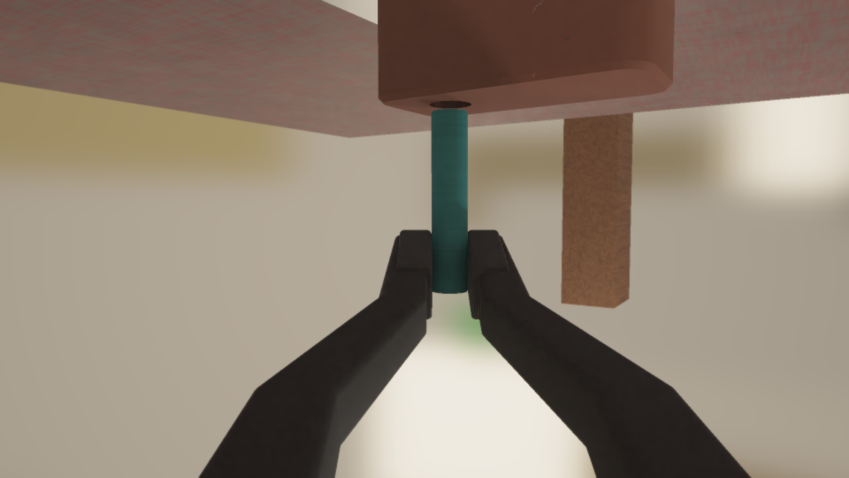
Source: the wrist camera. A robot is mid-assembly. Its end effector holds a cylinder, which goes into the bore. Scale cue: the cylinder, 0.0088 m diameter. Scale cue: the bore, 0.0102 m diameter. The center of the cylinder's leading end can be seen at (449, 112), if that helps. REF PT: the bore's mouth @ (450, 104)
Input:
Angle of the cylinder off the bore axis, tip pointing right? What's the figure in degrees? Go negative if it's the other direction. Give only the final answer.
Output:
-0.1
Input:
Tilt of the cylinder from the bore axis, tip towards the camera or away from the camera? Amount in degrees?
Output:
0.1 deg towards
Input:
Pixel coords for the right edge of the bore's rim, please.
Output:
(471, 104)
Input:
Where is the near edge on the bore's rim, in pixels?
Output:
(450, 100)
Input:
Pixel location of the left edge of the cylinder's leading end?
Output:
(431, 112)
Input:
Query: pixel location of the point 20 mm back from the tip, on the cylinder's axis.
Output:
(449, 195)
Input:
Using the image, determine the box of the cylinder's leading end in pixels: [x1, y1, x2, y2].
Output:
[431, 108, 467, 115]
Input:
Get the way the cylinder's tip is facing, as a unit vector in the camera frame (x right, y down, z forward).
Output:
[0.00, -1.00, -0.06]
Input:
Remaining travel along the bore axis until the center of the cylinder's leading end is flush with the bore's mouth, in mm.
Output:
1.7 mm
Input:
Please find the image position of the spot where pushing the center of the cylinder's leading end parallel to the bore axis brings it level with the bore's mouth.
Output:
(449, 104)
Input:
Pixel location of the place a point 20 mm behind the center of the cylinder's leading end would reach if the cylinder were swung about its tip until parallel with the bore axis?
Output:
(449, 195)
